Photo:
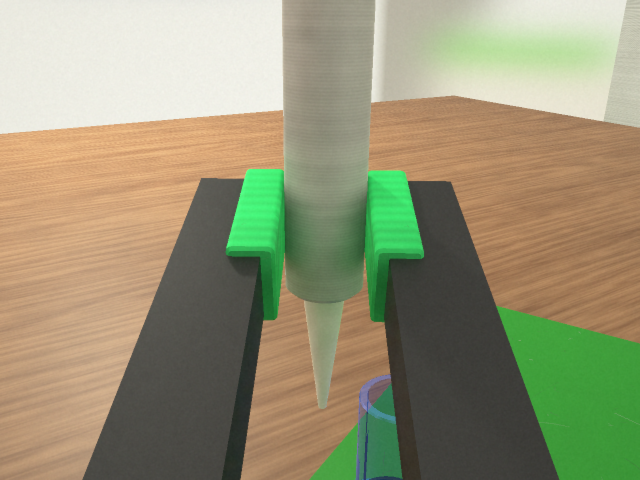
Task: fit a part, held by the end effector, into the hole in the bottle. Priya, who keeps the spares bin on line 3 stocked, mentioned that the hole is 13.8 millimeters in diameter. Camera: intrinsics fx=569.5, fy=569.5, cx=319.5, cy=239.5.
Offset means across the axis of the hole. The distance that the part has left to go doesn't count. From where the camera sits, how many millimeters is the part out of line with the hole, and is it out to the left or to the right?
16.4 mm, to the left
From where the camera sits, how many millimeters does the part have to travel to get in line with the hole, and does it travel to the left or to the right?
16.4 mm, to the right
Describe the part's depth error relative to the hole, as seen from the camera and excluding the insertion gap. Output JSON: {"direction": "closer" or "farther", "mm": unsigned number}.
{"direction": "closer", "mm": 7.5}
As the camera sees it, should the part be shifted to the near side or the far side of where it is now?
the far side
